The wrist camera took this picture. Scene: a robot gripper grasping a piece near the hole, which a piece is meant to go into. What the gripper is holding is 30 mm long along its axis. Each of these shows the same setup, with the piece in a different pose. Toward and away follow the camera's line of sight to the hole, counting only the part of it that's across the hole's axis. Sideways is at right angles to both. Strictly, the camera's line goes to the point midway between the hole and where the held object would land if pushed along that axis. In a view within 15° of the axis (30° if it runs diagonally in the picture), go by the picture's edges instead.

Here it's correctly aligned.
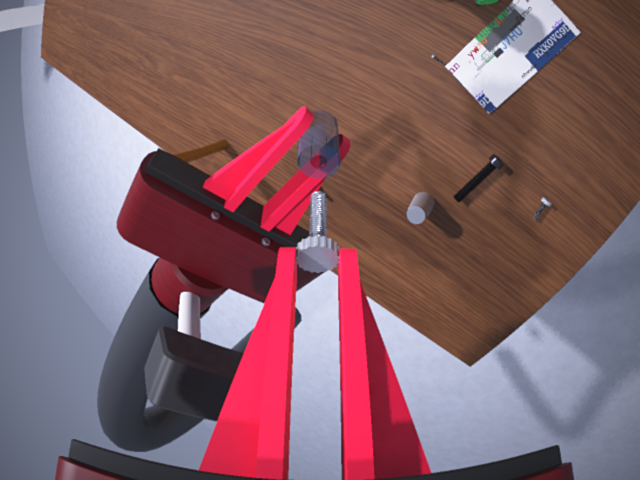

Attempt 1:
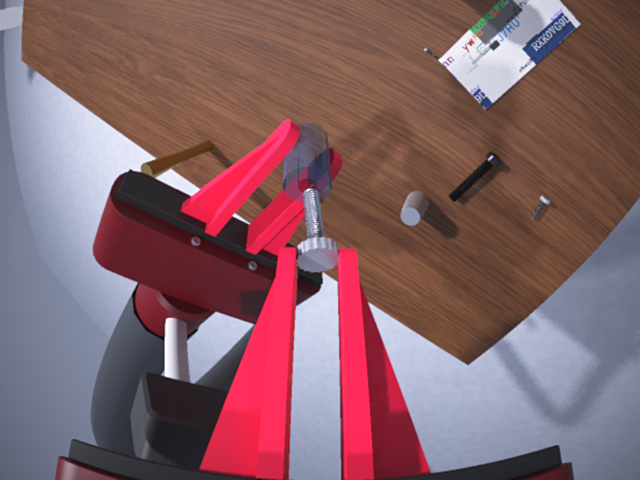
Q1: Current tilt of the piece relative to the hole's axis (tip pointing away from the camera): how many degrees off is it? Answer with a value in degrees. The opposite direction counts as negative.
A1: -2
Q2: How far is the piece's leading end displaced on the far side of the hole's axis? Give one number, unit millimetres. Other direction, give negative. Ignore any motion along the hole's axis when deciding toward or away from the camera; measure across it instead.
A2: 2.5
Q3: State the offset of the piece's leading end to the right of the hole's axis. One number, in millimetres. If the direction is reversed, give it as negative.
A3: 1.2
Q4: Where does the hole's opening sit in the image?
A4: (307, 186)
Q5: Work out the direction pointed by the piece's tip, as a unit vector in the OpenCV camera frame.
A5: [-0.09, -0.80, 0.60]

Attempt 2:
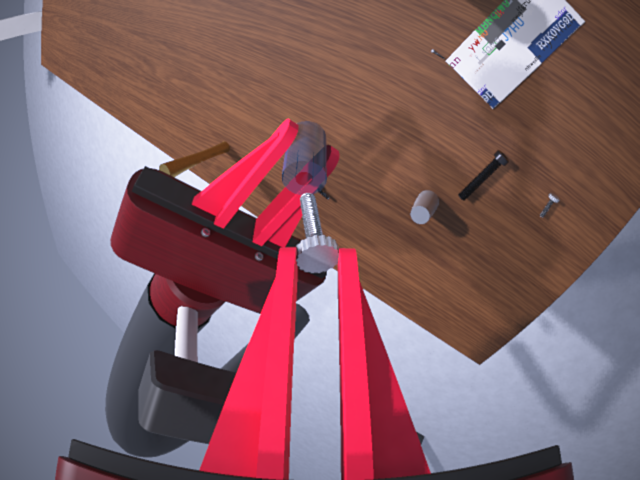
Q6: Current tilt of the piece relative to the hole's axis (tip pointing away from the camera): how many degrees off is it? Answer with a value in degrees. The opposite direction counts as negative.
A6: 3
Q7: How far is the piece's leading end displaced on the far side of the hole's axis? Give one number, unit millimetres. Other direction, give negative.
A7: -0.5
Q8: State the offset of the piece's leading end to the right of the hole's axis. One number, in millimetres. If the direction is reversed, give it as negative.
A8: 1.7
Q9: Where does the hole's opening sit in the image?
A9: (304, 178)
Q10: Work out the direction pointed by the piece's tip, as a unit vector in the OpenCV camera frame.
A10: [-0.14, -0.74, 0.66]

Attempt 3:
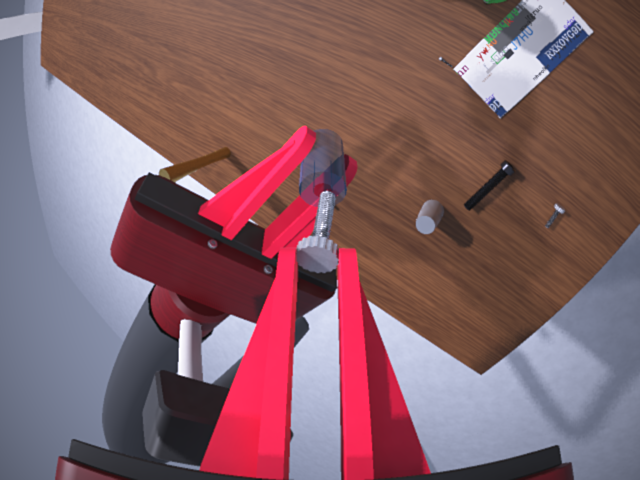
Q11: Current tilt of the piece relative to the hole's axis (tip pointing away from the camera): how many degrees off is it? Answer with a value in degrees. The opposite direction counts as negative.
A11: -1
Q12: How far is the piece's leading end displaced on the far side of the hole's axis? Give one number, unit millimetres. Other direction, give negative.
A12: 0.7
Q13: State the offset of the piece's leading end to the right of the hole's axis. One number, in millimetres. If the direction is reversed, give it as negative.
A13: 1.9
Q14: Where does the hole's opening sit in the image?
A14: (322, 190)
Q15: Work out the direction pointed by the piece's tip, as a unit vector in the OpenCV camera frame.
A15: [0.13, -0.76, 0.64]

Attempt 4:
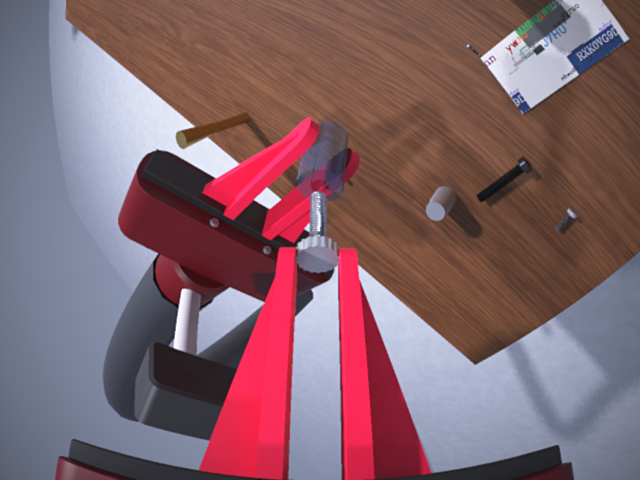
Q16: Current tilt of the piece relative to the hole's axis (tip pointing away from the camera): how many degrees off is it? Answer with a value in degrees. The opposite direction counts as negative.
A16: 7
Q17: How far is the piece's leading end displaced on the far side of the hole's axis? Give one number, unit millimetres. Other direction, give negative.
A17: 0.7
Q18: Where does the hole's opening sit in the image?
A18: (319, 186)
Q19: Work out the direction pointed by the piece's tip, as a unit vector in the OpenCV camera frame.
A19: [0.01, -0.76, 0.65]

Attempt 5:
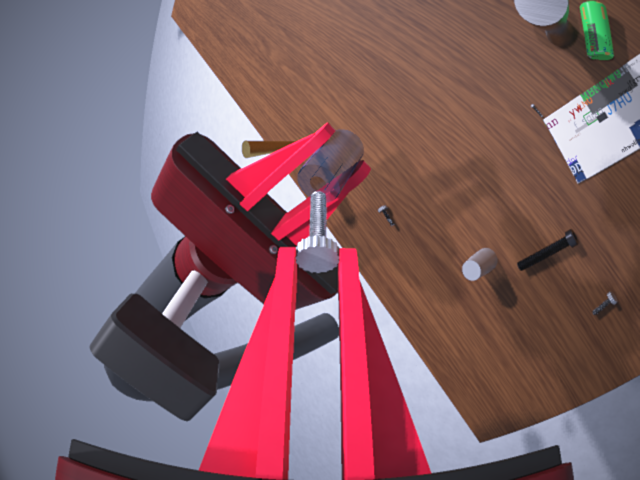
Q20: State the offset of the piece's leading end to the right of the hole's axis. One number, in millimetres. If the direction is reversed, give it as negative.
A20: 3.0
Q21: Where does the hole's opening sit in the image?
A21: (318, 184)
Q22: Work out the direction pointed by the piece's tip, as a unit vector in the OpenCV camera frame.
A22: [0.01, -0.76, 0.65]

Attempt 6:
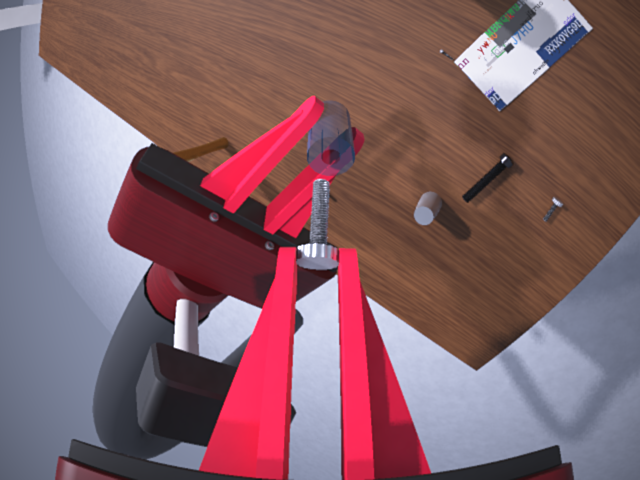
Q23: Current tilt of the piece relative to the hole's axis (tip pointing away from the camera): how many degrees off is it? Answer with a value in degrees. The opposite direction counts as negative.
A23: -19
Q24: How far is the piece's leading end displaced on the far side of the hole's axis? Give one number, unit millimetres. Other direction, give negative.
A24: 2.5
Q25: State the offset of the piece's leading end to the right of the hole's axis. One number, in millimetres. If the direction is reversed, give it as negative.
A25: -3.7
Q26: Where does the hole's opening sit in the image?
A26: (331, 157)
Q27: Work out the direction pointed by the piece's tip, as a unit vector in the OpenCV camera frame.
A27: [0.05, -0.93, 0.36]

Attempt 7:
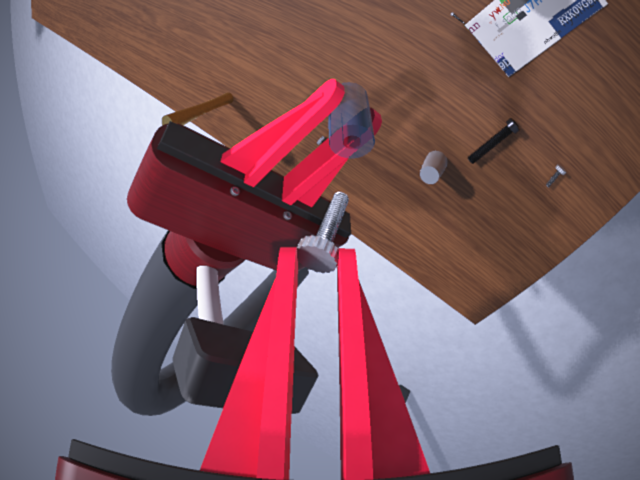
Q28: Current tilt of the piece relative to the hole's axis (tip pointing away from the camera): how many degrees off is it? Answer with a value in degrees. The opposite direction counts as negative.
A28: 9
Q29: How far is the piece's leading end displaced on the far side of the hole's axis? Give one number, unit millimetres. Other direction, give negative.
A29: 7.6
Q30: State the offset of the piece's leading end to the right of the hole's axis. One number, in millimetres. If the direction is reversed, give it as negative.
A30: -5.3
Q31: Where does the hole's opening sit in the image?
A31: (352, 142)
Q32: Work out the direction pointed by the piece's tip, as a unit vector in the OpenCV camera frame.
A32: [0.32, -0.74, 0.59]
